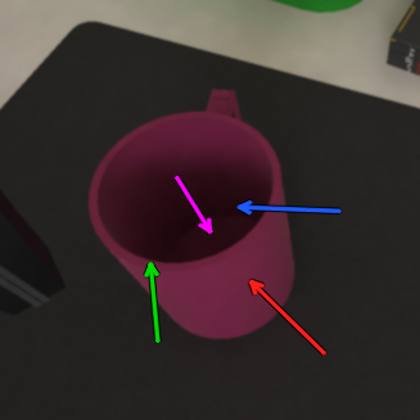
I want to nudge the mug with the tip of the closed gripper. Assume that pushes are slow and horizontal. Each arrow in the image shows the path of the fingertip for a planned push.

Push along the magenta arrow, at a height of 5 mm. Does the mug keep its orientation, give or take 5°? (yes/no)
yes
